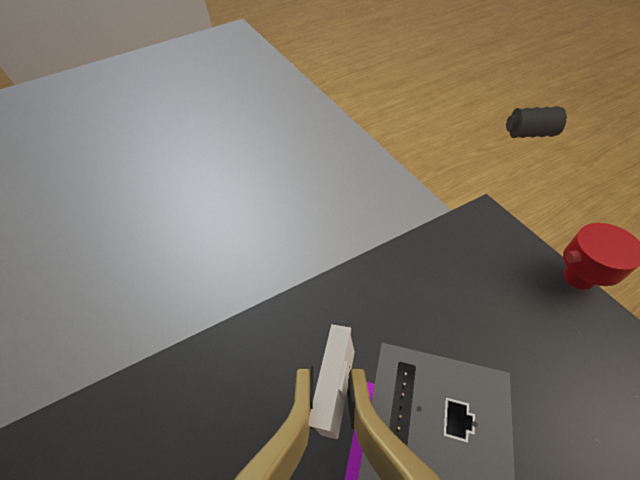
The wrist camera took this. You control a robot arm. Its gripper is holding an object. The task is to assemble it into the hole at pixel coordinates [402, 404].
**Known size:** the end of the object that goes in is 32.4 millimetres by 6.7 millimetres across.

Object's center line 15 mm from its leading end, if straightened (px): (336, 378)

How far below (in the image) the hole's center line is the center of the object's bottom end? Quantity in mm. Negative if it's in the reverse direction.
-3.1

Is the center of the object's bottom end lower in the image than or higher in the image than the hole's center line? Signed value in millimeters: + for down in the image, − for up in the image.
-3.1
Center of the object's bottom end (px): (338, 390)
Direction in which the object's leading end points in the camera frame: [0.17, 0.63, 0.76]
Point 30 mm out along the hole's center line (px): (411, 382)
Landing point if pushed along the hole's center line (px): (339, 397)
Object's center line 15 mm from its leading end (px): (333, 378)
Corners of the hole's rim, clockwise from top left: (398, 361), (416, 365), (406, 454), (386, 448)

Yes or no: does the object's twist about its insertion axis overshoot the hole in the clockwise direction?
No

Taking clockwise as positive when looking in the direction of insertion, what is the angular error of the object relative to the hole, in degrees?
-2°

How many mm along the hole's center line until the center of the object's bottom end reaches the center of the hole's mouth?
Can't tell exactly from nearly end-on: roughly 0 to 13 mm. A side view would help.

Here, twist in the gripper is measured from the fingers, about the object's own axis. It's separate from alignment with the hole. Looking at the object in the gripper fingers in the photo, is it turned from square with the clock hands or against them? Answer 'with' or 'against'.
with

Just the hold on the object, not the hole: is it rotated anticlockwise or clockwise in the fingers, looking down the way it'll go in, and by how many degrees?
Clockwise, 15°

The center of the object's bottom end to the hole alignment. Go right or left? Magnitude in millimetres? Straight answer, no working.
24.8 mm right

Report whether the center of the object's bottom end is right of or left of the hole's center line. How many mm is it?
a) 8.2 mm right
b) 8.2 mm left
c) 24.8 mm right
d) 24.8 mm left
d

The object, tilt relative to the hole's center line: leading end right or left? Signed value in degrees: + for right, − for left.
5

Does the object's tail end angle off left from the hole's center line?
Yes
